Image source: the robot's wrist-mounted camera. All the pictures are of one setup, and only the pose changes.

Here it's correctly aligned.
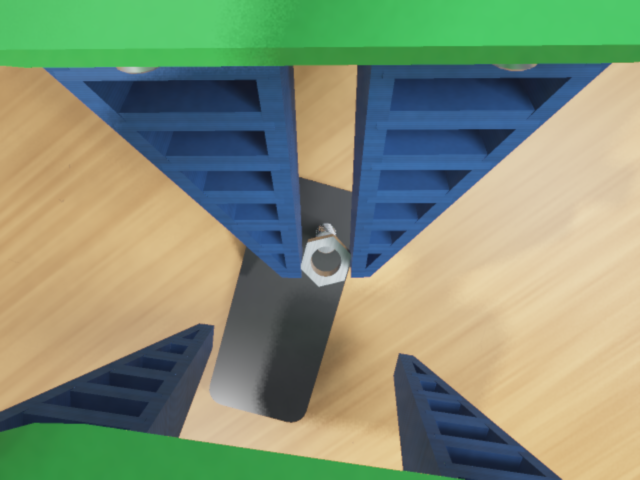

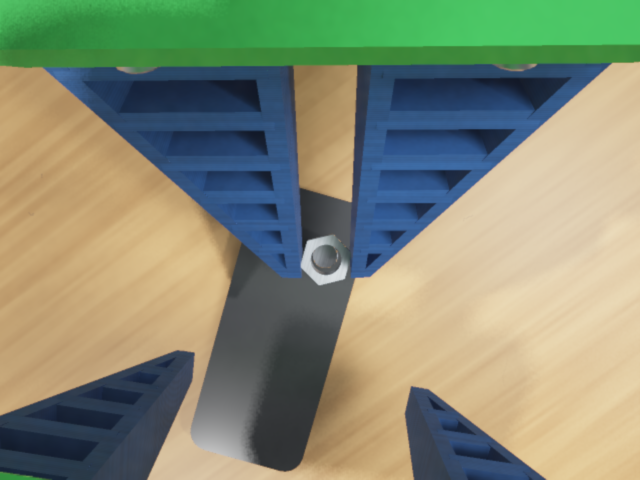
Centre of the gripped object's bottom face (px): (326, 257)
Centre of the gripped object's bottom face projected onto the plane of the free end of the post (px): (326, 255)
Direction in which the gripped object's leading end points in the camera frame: [0.01, -0.06, 1.00]

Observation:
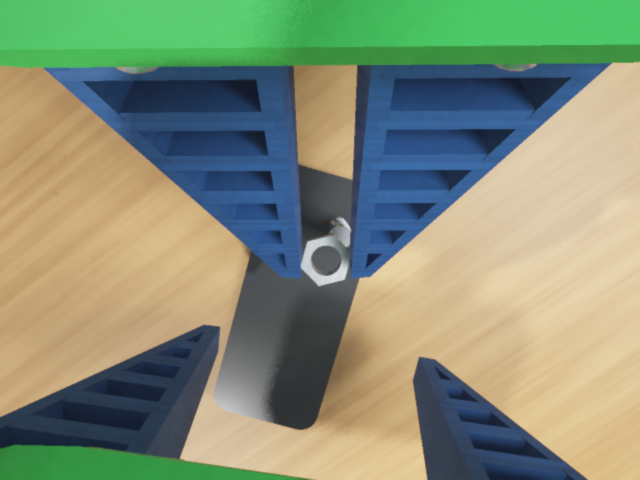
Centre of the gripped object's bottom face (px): (326, 257)
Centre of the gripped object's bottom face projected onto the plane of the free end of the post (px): (326, 248)
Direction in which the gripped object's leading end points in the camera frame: [0.01, -0.10, 1.00]

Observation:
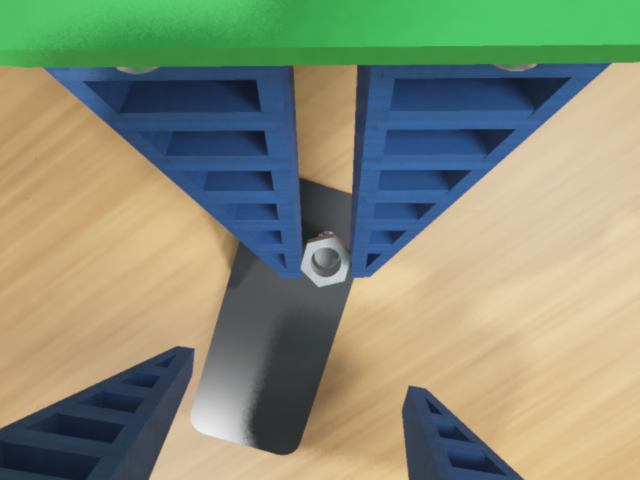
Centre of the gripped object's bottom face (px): (326, 257)
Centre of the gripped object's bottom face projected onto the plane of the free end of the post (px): (326, 254)
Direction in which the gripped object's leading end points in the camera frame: [0.02, -0.18, 0.98]

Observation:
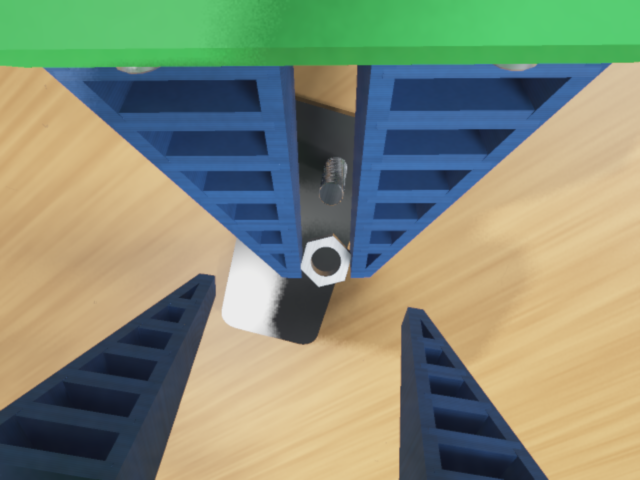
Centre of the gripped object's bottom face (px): (325, 257)
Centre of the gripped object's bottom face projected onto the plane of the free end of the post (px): (329, 232)
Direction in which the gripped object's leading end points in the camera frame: [0.01, -0.15, 0.99]

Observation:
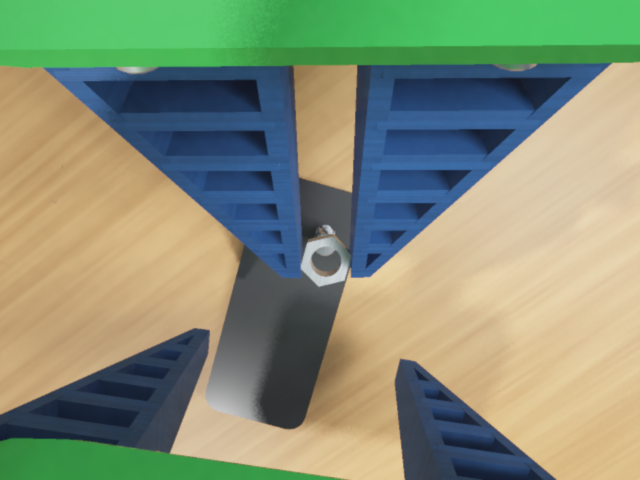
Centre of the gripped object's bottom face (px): (325, 257)
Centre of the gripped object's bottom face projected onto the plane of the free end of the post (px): (325, 245)
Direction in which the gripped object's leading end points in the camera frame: [0.01, -0.15, 0.99]
